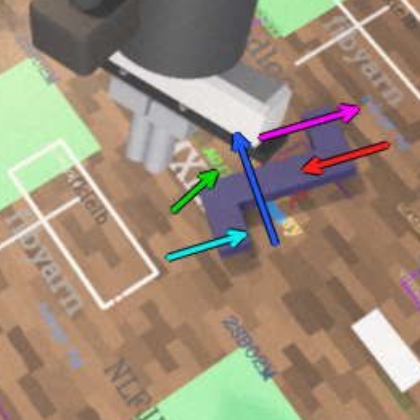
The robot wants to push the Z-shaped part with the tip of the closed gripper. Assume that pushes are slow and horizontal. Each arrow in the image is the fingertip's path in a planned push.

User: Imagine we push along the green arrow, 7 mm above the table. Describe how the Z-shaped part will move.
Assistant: It slides, and turns clockwise by about 15° (seen from above).
